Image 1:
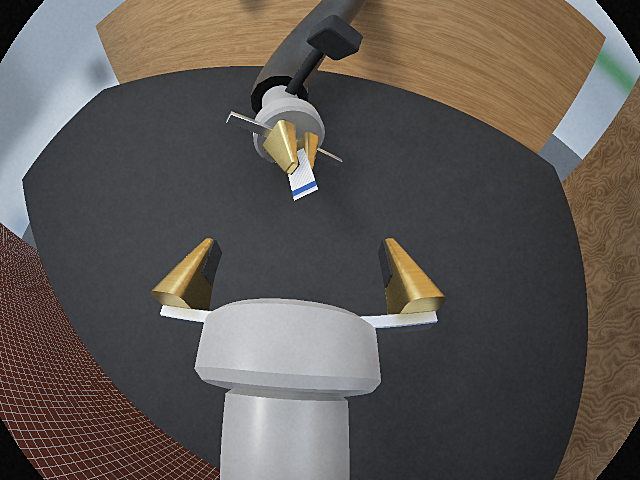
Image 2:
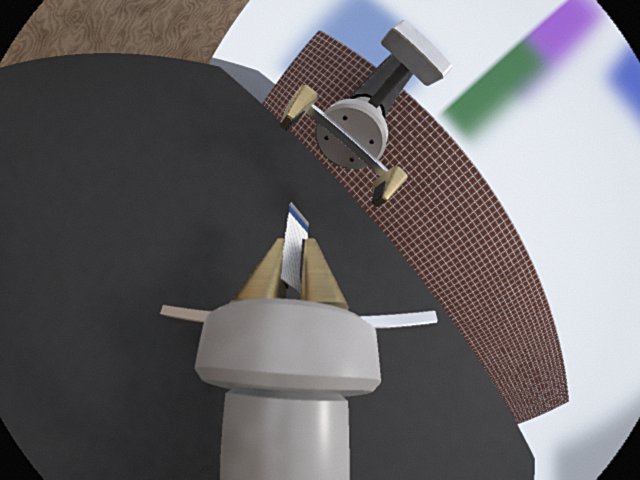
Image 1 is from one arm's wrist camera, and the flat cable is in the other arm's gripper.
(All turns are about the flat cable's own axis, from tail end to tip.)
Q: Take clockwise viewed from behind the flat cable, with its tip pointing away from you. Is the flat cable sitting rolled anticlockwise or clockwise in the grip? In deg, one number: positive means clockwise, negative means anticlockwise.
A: -30
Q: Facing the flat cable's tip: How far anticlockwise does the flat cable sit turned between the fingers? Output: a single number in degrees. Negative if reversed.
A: -30
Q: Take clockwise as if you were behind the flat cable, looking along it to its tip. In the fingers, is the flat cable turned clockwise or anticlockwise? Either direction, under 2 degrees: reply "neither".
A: anticlockwise
